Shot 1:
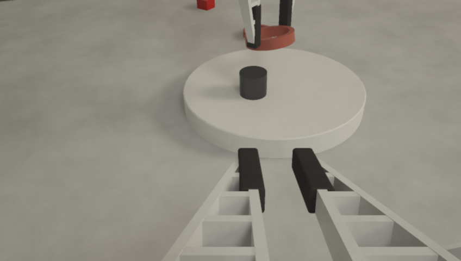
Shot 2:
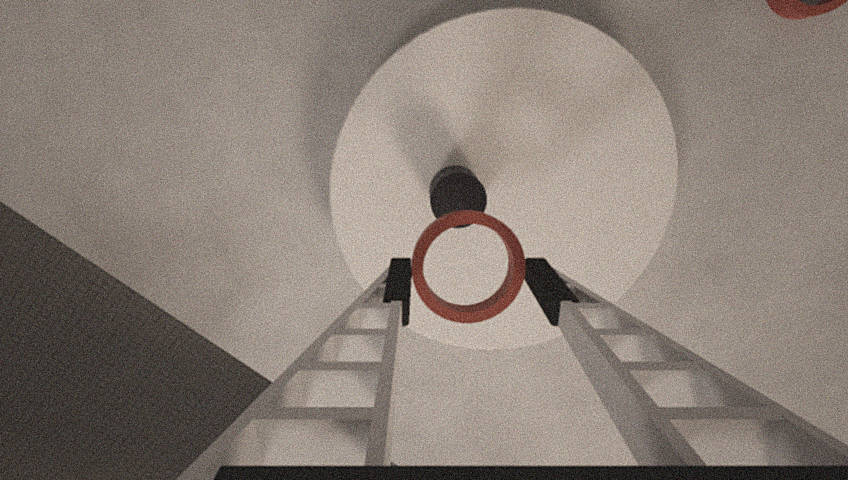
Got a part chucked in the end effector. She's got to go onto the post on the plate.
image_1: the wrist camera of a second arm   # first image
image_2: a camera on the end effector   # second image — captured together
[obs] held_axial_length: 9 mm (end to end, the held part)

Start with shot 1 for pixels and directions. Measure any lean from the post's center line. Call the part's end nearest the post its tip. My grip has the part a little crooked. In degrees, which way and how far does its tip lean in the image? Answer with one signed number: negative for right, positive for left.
-7°
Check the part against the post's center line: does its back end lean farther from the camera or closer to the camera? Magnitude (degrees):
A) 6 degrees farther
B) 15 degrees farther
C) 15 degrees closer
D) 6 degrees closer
A
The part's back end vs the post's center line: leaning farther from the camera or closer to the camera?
farther
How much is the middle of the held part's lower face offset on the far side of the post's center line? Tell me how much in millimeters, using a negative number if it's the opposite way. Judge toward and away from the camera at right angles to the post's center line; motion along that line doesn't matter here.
-8.5
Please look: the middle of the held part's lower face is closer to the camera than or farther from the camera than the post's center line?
closer
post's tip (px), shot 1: (253, 72)
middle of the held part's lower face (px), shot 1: (270, 42)
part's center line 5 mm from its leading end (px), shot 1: (269, 36)
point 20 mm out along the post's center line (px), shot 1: (253, 51)
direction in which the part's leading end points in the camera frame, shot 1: [0.15, 0.86, 0.48]
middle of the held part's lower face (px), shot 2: (465, 263)
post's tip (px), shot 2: (458, 201)
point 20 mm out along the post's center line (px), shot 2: (463, 213)
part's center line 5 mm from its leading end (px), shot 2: (467, 266)
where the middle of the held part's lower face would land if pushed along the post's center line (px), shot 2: (458, 236)
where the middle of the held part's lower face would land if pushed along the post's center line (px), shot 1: (269, 76)
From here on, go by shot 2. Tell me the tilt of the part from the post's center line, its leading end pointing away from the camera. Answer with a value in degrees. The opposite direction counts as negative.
+9
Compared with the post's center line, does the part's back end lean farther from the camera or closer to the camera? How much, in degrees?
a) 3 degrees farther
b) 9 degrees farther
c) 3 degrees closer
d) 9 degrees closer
d
